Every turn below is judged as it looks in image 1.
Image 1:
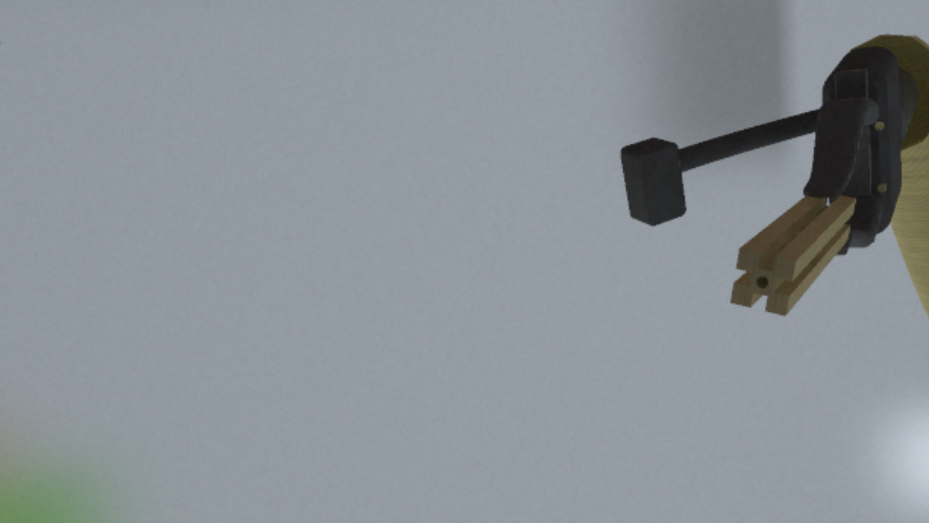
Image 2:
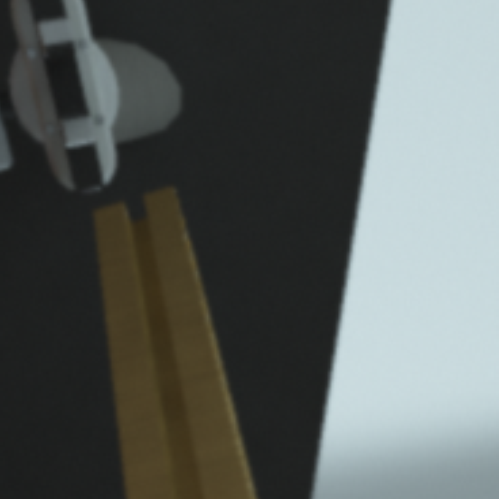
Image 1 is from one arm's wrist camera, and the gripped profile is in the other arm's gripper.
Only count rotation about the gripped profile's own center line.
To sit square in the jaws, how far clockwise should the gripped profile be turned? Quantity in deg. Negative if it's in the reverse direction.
-13
